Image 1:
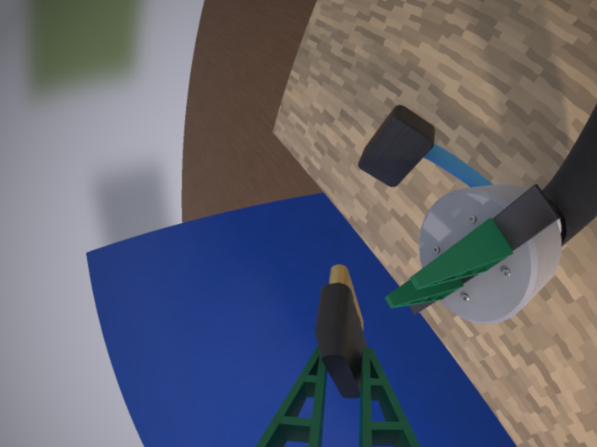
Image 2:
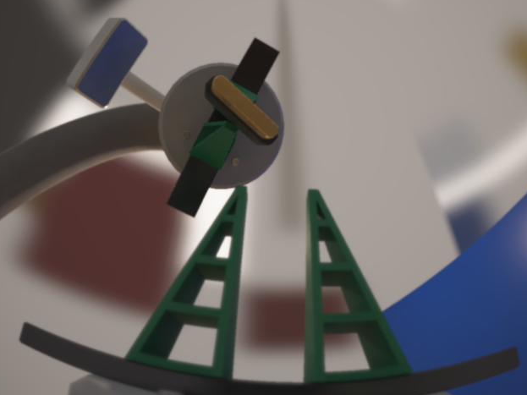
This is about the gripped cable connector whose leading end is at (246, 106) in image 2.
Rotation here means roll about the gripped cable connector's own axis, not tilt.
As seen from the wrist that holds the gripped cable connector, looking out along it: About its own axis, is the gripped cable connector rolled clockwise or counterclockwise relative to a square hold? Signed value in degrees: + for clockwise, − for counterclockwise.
-14
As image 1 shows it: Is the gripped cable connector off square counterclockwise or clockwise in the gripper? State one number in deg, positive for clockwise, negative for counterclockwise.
-14
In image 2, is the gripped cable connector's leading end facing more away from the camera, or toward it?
toward
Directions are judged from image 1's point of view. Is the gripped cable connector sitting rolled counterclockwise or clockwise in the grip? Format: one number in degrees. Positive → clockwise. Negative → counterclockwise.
-14
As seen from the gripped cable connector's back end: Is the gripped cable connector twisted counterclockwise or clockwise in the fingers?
counterclockwise
